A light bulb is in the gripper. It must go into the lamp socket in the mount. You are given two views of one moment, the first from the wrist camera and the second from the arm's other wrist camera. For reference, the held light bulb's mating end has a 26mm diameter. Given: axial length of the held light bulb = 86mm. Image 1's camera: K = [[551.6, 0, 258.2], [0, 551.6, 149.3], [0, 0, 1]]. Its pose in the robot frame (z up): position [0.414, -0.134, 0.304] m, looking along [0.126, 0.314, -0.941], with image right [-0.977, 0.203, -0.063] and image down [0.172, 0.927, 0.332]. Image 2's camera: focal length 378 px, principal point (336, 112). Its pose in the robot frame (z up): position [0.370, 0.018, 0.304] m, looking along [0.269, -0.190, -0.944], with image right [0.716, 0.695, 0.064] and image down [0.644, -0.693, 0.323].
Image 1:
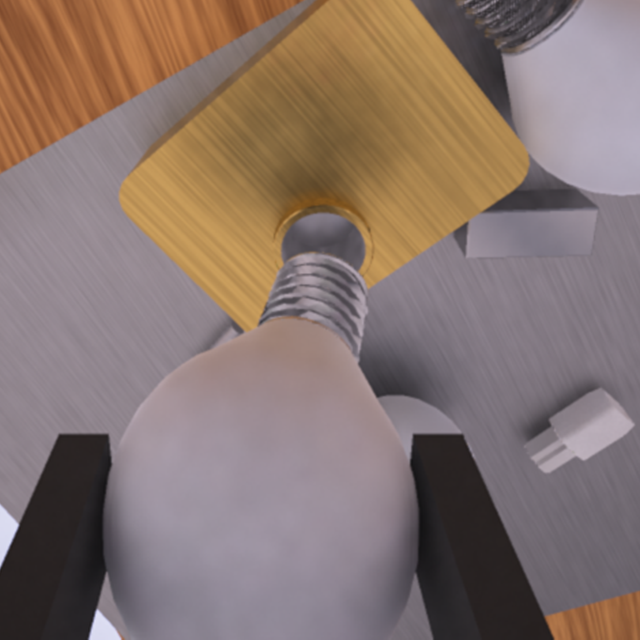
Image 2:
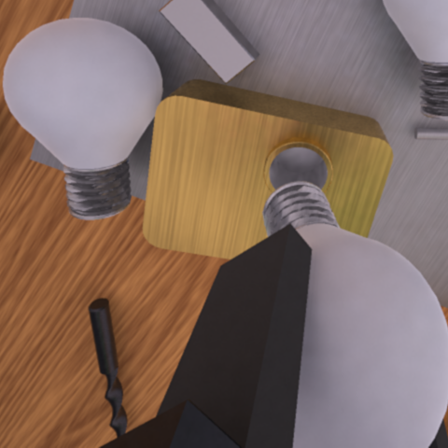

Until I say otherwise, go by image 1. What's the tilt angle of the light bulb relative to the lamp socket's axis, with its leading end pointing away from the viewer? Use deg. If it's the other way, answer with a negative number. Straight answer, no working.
-7
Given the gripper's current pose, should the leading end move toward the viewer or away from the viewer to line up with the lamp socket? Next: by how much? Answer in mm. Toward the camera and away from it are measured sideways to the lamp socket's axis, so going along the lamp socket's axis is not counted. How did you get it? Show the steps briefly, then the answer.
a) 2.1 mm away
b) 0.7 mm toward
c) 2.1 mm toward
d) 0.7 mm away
Image 1: leading end at (322, 287), lamp socket at (323, 251)
Image 2: leading end at (294, 206), lamp socket at (298, 174)
Let g be the gap along the axis, d the offset away from image 1's camera, and s the offset to the right in image 1
s ≈ -1.0 mm
In image 1 it looks 9.7 mm out along the axis: 0.5 g + 0.87 d + 0.01 s = 9.7
In image 2 it looks 12.8 mm out along the axis: 0.47 g - 0.63 d - 0.62 s = 12.8
Solving: g = 23.1 mm, d = -2.1 mm
=> a
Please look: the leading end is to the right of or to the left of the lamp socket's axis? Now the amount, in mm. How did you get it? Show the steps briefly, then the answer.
Leading end at (322, 287), lamp socket at (323, 251)
Gap along the axis ≈ 23.1 mm
Pushed straight in, it lands at (319, 245)
Its miss has a component of 3.3 px to the left
Scale that way ≈ 3.21 px/mm
Offset = 3.3 / 3.21 = 1.0 mm
=> 1.0 mm left
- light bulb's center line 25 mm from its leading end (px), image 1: (302, 358)
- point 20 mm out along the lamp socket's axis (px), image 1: (326, 287)
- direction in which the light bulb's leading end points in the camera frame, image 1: [0.29, -0.45, 0.84]
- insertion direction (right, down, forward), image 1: [0.06, -0.33, 0.94]
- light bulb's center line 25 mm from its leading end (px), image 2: (310, 252)
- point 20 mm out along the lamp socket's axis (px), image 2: (296, 197)
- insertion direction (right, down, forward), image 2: [-0.06, -0.32, 0.94]
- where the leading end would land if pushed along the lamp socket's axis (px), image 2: (296, 178)
